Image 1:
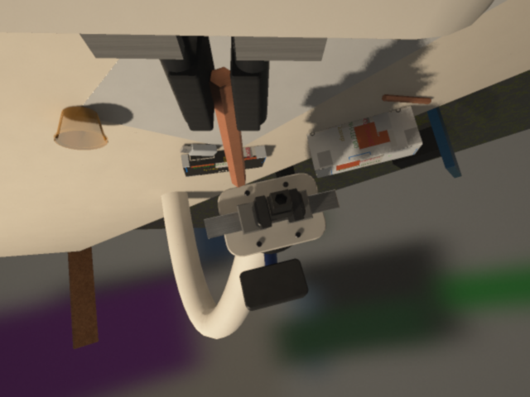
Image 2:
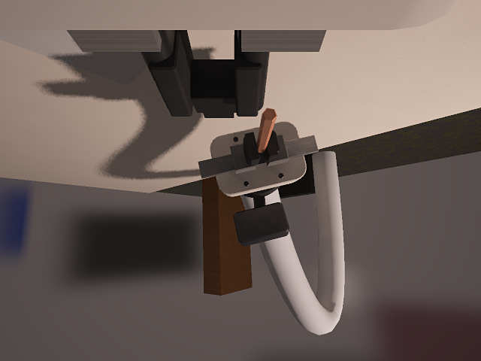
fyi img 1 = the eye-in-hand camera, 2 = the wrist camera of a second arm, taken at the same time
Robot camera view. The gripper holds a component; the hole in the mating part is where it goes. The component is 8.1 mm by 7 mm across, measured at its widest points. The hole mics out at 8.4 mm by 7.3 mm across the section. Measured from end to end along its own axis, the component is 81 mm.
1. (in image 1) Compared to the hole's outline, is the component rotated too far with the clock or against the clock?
against
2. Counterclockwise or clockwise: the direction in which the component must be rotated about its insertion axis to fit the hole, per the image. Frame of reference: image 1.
clockwise
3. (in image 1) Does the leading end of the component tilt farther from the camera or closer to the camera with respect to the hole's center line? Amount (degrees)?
0°
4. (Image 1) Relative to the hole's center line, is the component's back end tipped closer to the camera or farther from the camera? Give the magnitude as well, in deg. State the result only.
0°
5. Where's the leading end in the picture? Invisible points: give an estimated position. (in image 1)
(239, 180)
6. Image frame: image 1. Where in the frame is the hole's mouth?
(281, 198)
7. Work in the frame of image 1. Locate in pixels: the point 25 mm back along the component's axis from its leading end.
(235, 160)
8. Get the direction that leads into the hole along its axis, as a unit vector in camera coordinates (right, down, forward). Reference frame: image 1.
[-0.03, 0.31, 0.95]
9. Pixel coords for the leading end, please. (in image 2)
(269, 114)
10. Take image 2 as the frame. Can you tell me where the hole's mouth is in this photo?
(219, 105)
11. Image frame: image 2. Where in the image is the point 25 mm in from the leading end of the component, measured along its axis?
(266, 128)
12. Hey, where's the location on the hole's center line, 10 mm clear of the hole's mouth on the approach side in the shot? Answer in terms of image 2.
(221, 114)
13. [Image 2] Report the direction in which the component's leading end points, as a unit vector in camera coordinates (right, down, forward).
[0.00, -0.11, -0.99]
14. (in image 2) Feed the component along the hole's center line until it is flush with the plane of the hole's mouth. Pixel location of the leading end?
(275, 91)
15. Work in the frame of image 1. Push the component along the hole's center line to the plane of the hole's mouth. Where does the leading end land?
(241, 197)
